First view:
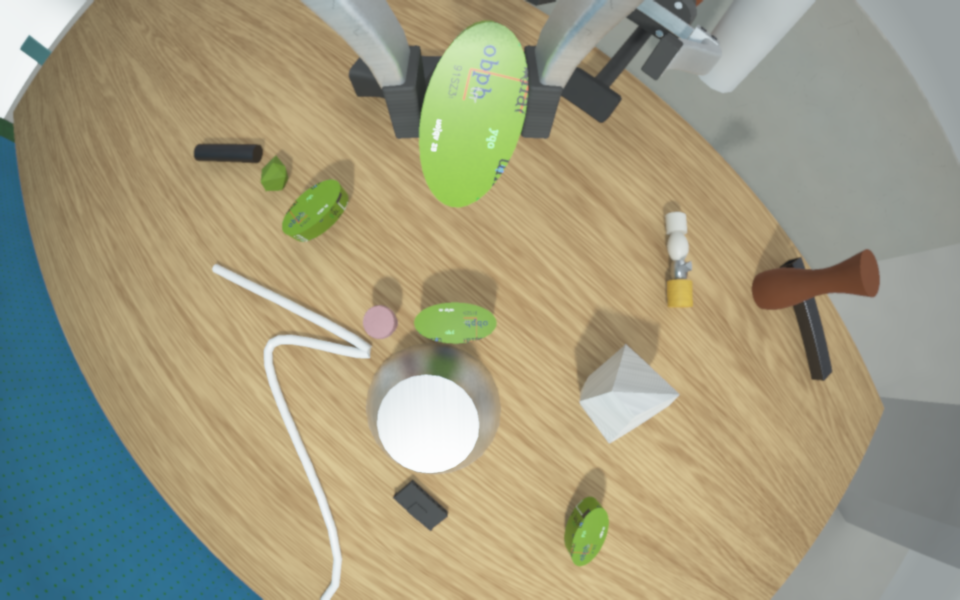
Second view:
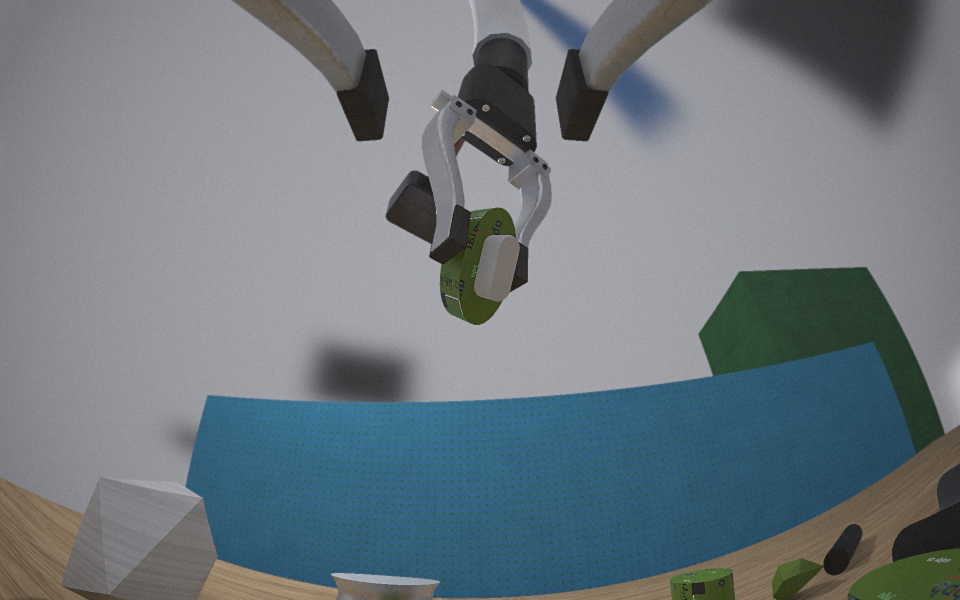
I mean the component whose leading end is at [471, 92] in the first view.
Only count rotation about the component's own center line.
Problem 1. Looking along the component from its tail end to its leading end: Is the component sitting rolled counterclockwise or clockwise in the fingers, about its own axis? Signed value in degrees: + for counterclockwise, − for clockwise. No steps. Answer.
-13
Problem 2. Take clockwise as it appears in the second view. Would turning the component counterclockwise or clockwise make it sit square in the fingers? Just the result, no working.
Clockwise
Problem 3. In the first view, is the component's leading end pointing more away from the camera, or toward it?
Away
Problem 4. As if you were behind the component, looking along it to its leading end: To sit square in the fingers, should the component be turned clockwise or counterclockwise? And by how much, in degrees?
Counterclockwise, 13 deg
